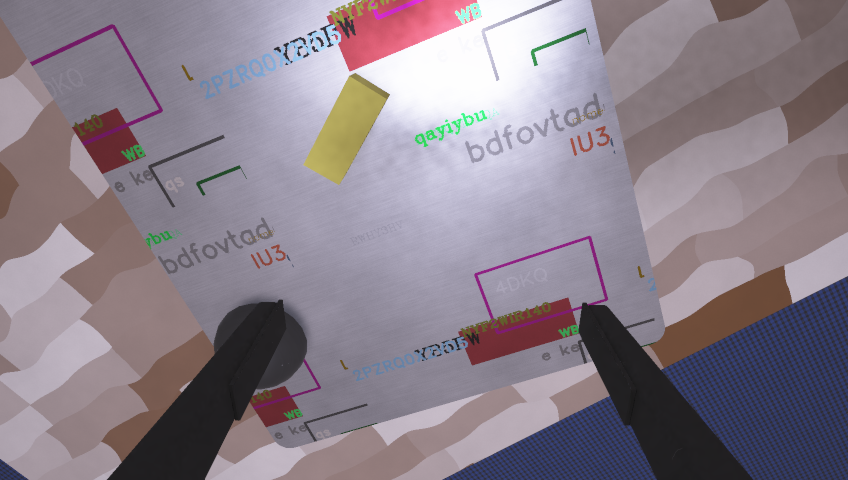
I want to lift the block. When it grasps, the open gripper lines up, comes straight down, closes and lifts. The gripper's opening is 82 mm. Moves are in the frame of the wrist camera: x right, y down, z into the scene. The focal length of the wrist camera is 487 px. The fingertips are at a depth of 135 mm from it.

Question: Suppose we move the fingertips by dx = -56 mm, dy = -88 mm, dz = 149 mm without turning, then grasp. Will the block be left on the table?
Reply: No.

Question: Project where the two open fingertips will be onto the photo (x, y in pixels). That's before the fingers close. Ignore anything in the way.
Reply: (262, 124) and (402, 124)

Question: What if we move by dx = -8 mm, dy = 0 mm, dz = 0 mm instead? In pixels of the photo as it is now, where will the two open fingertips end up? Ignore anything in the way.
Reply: (257, 314) and (553, 317)

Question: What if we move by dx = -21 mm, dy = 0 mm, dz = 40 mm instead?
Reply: (258, 297) and (485, 299)
